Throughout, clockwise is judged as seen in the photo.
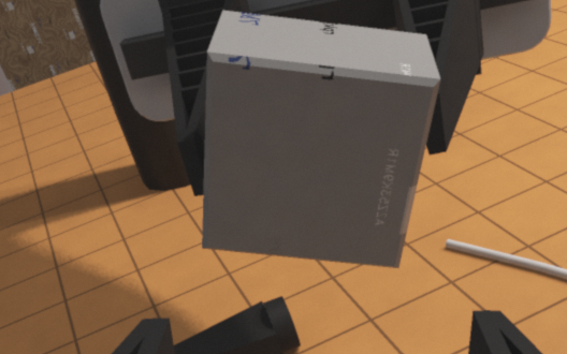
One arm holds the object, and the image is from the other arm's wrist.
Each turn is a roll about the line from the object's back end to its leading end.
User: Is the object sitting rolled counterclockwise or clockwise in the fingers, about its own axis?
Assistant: Clockwise
